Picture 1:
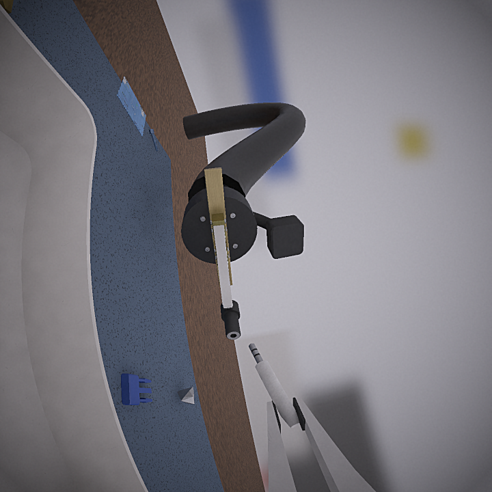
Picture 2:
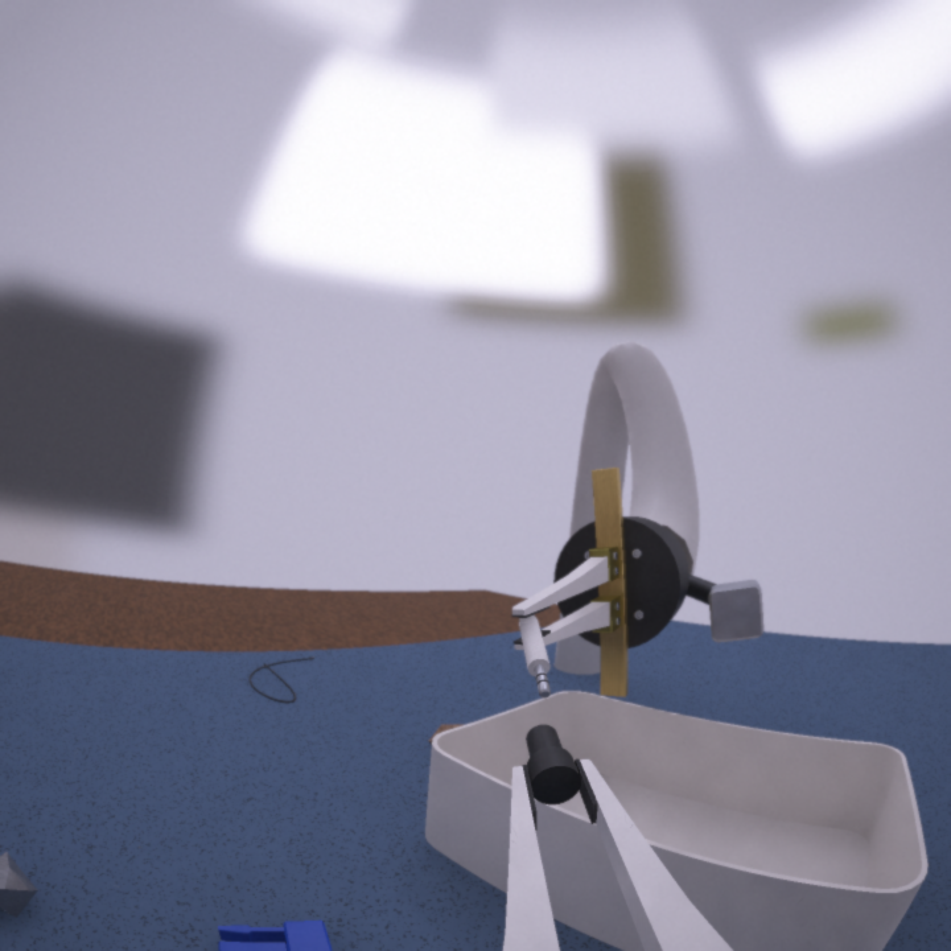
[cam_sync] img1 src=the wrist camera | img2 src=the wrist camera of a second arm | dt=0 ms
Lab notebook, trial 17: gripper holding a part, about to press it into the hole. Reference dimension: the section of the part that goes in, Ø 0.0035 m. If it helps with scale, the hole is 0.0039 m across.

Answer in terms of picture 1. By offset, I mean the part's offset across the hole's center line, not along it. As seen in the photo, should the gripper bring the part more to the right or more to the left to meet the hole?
It should bring it more to the left.
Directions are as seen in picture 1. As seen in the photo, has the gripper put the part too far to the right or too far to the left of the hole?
It has put it too far to the right.
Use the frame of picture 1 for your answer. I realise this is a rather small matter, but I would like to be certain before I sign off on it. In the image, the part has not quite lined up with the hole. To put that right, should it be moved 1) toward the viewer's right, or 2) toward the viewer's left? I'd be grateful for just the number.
2
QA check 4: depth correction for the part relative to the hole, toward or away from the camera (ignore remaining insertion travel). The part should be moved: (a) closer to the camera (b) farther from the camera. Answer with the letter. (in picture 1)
b
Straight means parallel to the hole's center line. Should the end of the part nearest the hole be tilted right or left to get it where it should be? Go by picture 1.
right
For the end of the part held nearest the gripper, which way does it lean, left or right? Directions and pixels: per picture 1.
right
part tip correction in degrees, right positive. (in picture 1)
13
